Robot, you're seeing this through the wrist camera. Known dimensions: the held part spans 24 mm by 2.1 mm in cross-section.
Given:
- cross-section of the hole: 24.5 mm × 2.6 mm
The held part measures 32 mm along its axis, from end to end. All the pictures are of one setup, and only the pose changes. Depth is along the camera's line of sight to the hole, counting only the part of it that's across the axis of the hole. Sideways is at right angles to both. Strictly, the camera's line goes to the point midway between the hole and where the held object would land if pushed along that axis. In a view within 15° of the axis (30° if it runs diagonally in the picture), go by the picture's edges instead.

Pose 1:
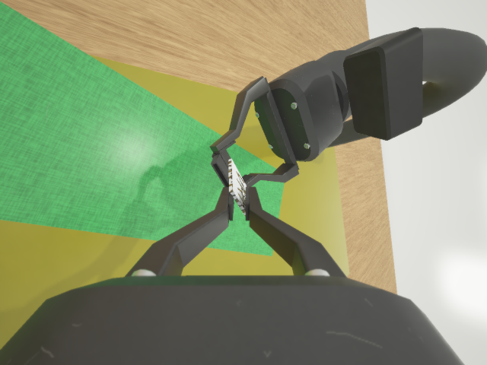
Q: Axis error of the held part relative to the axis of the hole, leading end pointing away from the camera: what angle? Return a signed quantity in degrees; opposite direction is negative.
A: -6
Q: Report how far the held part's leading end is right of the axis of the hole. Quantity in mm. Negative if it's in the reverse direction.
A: 9.3
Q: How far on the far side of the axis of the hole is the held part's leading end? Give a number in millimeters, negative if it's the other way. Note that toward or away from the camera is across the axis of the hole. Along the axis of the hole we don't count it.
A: -6.8
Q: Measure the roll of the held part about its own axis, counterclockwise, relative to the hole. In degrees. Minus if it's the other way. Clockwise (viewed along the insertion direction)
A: -2
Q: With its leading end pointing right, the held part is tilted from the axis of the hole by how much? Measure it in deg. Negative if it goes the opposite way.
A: -6
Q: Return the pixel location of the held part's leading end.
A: (237, 173)
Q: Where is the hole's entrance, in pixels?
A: (223, 178)
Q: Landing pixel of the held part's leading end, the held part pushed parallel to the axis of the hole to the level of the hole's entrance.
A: (237, 171)

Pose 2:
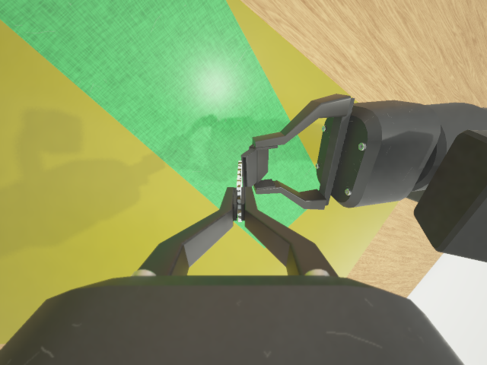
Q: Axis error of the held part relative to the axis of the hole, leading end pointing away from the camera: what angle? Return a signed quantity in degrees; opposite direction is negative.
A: 22
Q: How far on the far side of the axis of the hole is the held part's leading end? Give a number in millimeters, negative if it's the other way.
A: 1.9
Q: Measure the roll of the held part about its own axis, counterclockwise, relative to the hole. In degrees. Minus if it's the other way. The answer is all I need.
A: -2
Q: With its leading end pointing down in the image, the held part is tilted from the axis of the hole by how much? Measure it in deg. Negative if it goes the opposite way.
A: -19
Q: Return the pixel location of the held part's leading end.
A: (240, 176)
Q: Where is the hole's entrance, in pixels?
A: (244, 173)
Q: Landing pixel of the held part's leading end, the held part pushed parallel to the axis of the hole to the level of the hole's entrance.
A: (242, 174)

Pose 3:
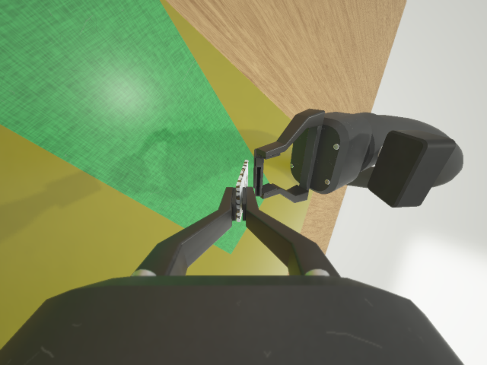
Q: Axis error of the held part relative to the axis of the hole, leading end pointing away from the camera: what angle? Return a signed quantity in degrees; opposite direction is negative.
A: -1
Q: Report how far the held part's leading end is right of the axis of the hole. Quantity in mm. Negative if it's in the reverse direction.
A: -8.8
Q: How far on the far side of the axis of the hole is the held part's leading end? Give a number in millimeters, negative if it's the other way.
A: -9.6
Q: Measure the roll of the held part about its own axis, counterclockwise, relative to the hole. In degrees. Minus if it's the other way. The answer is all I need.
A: -1
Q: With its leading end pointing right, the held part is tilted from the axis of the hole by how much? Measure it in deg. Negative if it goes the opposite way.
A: 5
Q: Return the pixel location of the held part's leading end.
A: (246, 176)
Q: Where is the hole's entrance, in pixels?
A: (258, 182)
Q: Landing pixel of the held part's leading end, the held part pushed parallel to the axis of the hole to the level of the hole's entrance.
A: (247, 170)

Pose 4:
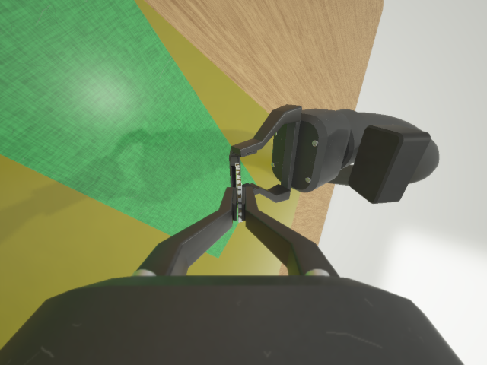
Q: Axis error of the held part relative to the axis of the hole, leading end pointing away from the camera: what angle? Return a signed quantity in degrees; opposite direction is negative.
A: 5
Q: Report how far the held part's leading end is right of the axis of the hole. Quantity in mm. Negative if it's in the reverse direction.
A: 2.3
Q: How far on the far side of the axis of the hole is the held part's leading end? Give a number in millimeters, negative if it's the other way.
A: -3.1
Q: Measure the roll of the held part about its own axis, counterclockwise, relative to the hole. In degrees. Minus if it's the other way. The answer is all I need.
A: 0
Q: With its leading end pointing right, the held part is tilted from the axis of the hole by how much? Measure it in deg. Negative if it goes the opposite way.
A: -4
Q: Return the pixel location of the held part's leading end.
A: (237, 179)
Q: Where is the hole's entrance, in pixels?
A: (234, 181)
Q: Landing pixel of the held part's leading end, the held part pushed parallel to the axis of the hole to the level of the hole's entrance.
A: (237, 178)

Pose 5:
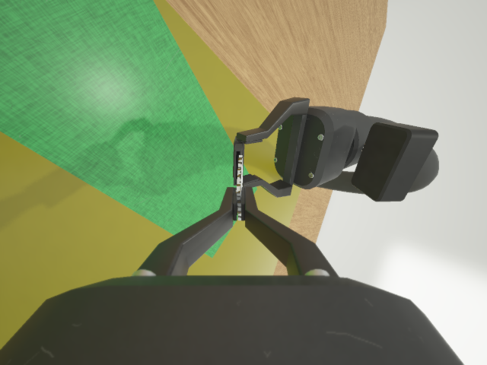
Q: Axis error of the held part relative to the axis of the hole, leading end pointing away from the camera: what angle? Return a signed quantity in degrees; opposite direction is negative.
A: -15
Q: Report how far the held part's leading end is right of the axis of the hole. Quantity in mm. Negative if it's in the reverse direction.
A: 2.5
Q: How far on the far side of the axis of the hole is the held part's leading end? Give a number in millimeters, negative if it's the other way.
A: -0.8
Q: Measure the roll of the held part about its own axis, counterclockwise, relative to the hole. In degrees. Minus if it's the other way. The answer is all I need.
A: 3
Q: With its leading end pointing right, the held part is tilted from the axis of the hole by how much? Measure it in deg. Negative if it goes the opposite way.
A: -2
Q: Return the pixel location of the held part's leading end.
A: (241, 170)
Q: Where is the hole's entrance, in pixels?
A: (237, 168)
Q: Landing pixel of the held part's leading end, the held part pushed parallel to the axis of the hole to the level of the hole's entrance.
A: (241, 167)

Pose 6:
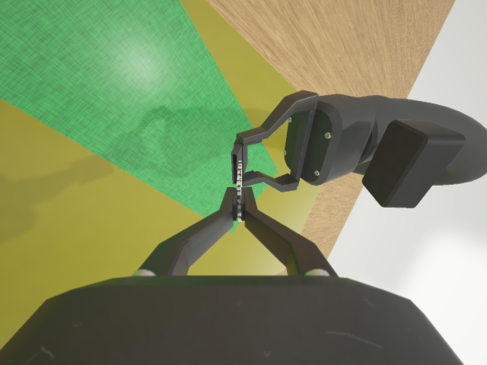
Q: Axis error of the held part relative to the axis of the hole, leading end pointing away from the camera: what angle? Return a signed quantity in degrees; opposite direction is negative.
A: 10
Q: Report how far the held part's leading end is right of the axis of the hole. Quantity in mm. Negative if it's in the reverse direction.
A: 5.3
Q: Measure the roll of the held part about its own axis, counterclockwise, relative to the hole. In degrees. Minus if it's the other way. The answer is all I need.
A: 1
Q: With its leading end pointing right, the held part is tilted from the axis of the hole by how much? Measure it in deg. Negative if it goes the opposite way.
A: -7
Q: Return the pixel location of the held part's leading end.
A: (240, 176)
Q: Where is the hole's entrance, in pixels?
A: (235, 169)
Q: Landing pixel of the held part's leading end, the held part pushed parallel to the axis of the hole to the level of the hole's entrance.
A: (242, 171)

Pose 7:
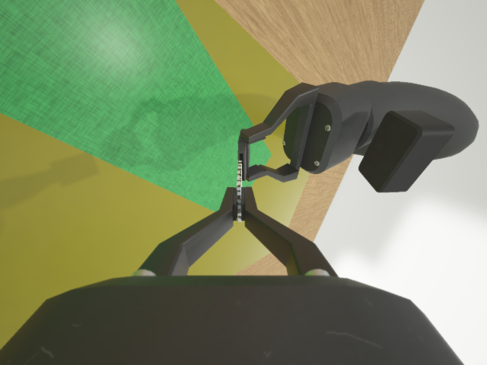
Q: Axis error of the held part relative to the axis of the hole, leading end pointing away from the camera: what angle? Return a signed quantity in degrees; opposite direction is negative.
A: 14
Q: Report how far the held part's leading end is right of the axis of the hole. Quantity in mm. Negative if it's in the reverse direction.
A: 0.3
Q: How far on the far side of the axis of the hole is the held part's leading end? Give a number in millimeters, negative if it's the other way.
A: -1.8
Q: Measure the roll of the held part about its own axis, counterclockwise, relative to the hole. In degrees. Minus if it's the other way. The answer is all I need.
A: 0
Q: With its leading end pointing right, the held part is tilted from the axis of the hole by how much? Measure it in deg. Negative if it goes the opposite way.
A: -3
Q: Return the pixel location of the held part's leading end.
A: (240, 176)
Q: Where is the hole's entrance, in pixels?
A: (241, 167)
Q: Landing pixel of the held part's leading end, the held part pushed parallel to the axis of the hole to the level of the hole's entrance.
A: (242, 165)

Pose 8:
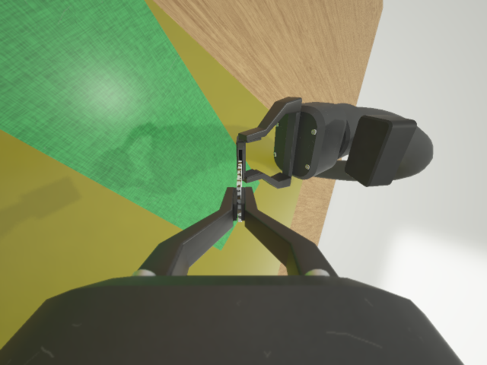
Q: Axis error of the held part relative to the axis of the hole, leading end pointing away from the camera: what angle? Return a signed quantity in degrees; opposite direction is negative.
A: 0
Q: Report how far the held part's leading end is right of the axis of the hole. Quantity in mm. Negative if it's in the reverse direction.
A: 0.0
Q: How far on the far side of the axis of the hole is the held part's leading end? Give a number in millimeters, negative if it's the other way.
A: 0.0
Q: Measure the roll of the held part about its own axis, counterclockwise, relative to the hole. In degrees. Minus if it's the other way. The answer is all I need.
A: 0
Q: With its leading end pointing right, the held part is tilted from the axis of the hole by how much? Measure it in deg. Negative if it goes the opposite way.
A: 0
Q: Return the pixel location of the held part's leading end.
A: (240, 176)
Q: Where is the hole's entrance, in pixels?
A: (240, 164)
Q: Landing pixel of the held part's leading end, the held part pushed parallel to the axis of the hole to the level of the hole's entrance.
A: (240, 164)
